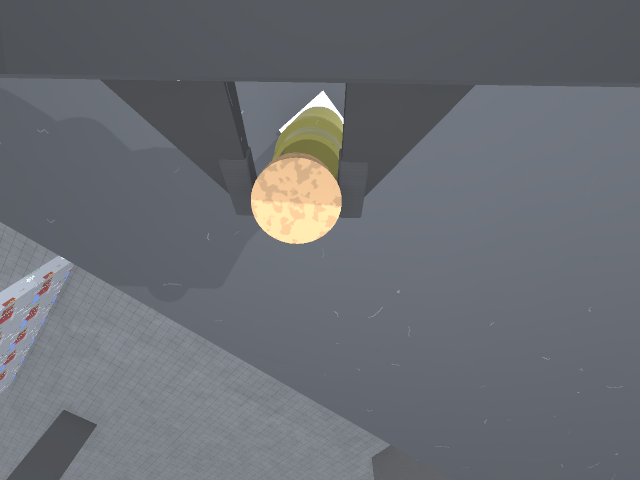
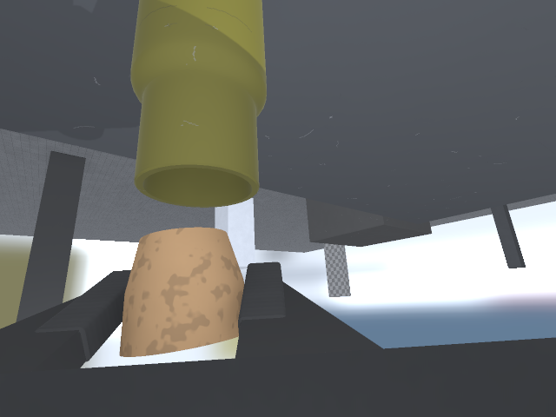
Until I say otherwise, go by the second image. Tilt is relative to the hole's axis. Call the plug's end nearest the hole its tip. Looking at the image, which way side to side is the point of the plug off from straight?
Left
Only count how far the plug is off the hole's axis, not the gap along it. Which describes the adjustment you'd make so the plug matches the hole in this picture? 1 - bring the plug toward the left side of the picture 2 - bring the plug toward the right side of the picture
2
